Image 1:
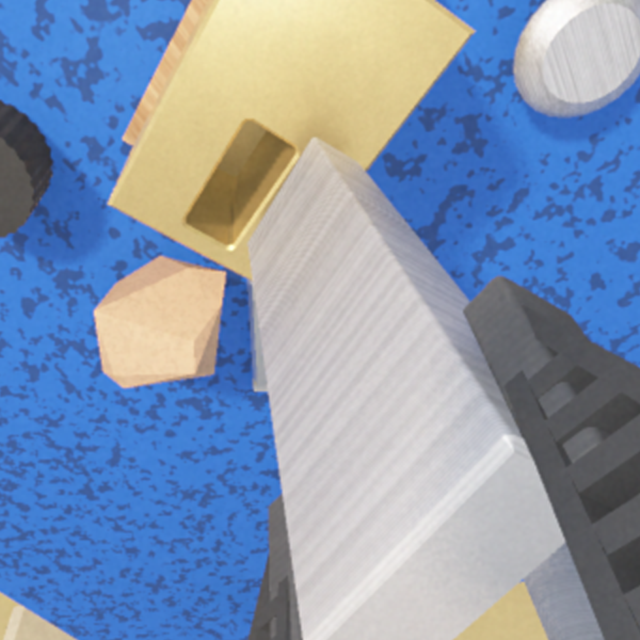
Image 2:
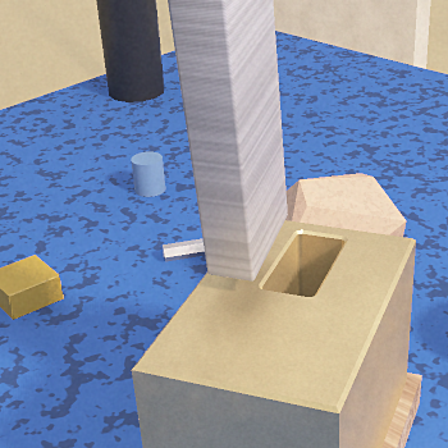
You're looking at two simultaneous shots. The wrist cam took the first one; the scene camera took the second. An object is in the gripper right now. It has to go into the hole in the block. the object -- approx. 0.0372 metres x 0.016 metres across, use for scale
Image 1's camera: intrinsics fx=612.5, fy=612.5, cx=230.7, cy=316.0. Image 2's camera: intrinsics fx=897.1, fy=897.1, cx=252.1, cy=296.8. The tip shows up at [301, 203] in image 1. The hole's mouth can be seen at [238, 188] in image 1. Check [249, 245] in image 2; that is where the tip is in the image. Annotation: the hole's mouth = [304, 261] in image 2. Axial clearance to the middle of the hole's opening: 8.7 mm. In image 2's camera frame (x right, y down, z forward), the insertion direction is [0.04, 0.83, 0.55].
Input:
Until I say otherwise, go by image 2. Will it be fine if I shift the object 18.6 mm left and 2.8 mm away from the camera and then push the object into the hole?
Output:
No. That move goes the wrong way. Tilt the object's back end 2° right and 8° away from the camera, pivoting on its tip. Move the object 18.6 mm right and 2.8 mm away from the camera. Then push it straight in.
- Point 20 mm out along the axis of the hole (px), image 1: [236, 218]
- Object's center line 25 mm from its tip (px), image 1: [313, 234]
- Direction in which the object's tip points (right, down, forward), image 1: [-0.03, -0.48, 0.88]
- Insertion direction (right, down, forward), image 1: [0.03, -0.59, 0.81]
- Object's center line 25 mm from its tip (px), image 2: [242, 182]
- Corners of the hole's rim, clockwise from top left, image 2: [297, 230], [346, 237], [313, 296], [260, 287]
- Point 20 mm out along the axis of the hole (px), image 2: [304, 209]
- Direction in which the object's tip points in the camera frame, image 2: [0.08, 0.75, 0.65]
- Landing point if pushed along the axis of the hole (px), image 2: [250, 267]
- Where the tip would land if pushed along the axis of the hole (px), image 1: [299, 191]
